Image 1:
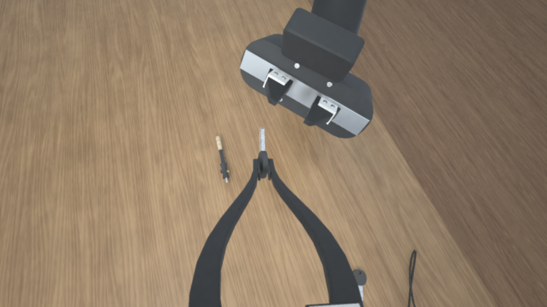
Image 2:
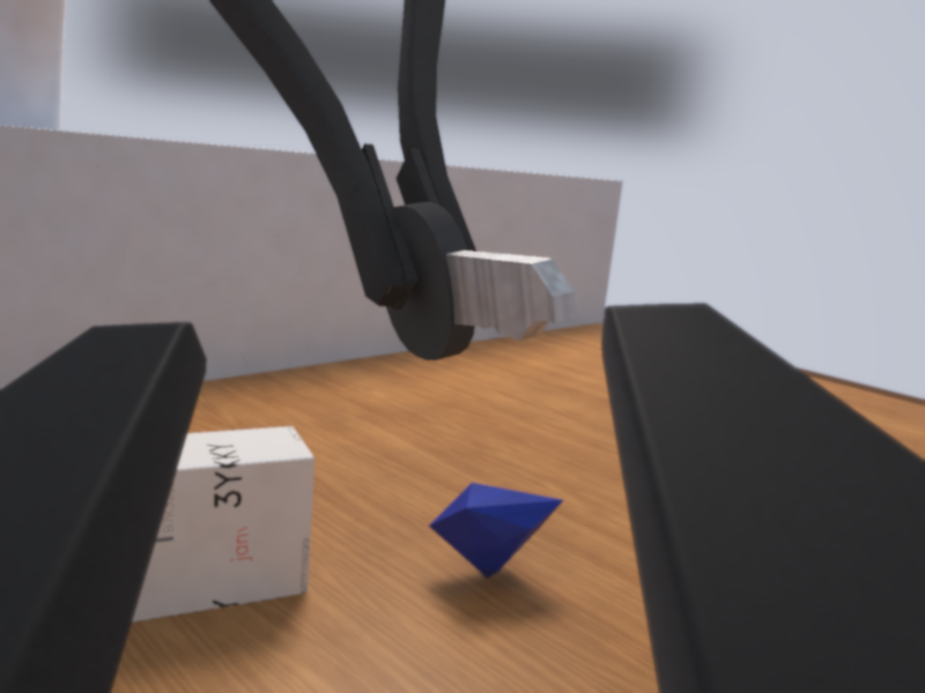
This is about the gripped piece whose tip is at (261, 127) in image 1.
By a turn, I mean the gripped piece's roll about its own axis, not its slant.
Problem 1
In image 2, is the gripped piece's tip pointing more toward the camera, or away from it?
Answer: Toward
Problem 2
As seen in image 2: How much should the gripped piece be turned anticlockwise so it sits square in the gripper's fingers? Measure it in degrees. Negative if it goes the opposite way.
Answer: -11
